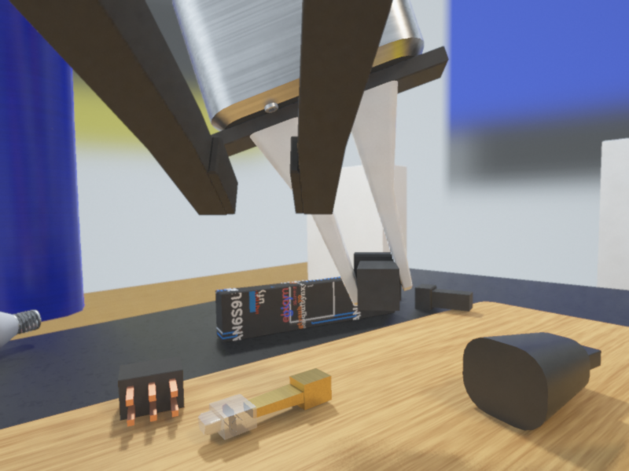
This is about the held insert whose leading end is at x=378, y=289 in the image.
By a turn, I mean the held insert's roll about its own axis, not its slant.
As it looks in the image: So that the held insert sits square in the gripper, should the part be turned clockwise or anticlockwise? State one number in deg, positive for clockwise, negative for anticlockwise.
-18
